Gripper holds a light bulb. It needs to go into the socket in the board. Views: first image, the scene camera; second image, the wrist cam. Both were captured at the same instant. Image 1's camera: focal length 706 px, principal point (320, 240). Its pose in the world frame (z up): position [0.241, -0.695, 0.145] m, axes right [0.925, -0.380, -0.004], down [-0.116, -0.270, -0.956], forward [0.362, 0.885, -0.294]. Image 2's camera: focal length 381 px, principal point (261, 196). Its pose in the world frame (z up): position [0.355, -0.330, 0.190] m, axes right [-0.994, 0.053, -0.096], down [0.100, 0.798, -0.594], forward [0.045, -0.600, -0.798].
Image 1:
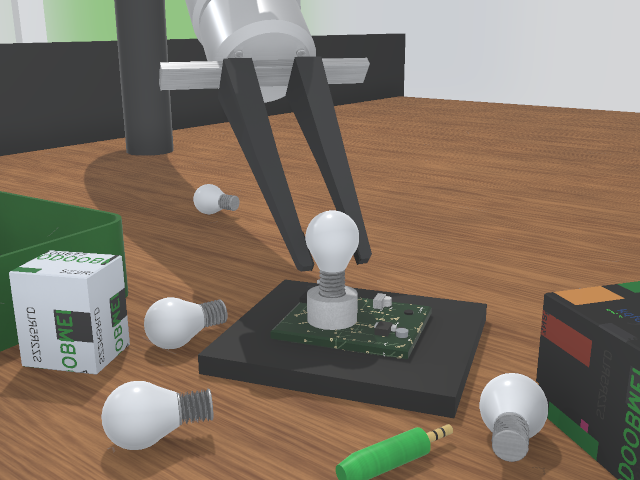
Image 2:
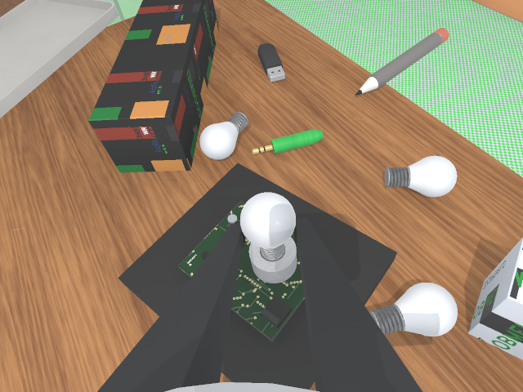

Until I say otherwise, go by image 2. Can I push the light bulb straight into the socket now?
Yes. It's lined up and straight, so slide it straight in.
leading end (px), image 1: (332, 292)
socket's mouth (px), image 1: (332, 293)
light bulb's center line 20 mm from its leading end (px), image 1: (332, 251)
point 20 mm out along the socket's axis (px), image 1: (332, 251)
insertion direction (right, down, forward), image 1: [0.00, 0.96, 0.29]
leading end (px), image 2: (272, 249)
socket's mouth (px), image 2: (272, 250)
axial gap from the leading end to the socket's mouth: 0.2 mm
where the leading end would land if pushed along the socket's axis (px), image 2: (272, 250)
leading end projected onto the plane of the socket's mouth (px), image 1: (332, 293)
